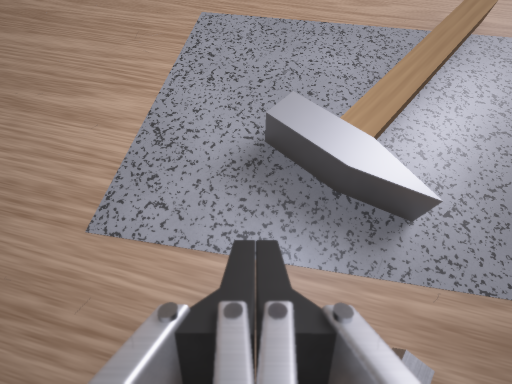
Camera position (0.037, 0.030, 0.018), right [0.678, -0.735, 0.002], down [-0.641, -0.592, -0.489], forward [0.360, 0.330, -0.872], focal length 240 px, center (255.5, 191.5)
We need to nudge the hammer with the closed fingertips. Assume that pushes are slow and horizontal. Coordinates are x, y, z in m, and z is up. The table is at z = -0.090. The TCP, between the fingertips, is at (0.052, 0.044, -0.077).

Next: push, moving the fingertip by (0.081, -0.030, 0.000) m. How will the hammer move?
It slides, and turns counterclockwise by about 25° (seen from above).

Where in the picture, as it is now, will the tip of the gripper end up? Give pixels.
(419, 179)

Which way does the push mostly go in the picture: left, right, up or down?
right

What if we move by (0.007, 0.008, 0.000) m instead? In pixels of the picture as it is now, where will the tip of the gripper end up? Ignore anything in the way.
(253, 239)

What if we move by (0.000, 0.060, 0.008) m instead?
(155, 168)
